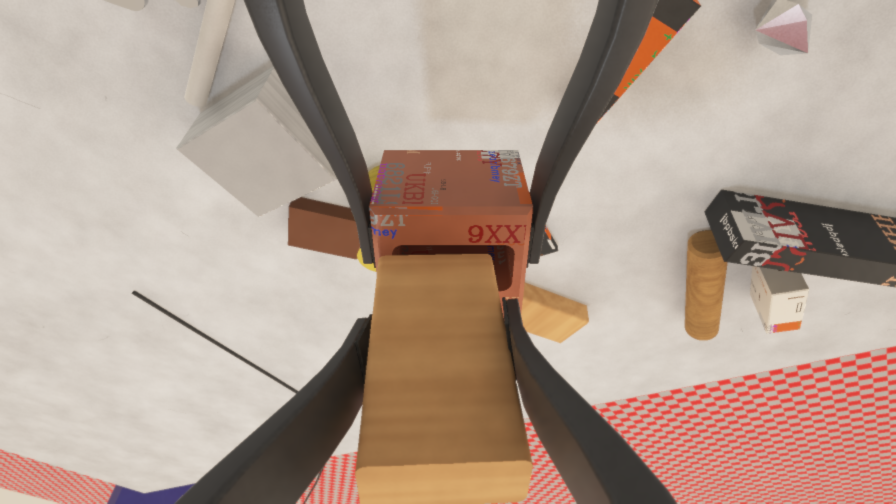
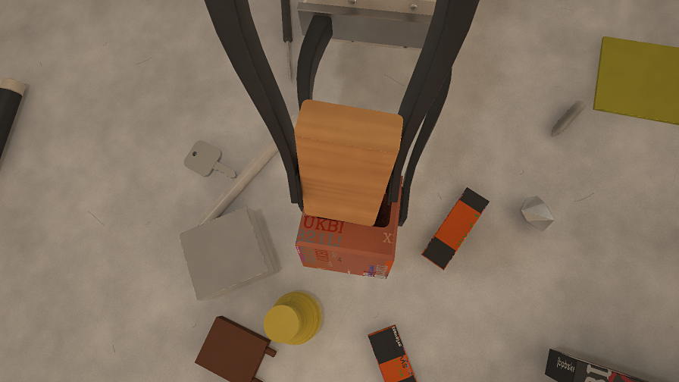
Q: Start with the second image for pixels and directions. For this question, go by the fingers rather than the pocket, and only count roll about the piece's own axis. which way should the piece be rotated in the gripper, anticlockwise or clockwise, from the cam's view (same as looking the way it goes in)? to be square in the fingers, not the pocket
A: anticlockwise
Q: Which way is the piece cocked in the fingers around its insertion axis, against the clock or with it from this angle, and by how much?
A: With the clock, 11°
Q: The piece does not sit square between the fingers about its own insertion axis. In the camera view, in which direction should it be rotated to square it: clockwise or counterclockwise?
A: Counterclockwise
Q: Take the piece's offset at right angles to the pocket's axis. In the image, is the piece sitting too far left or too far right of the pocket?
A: Left
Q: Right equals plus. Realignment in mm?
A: 5.6 mm
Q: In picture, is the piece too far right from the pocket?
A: No
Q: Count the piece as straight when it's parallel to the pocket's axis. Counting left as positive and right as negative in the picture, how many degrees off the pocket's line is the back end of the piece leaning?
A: -3°
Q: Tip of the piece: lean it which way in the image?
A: Right
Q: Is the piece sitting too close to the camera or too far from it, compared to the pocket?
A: Too close
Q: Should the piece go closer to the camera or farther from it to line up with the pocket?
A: Farther
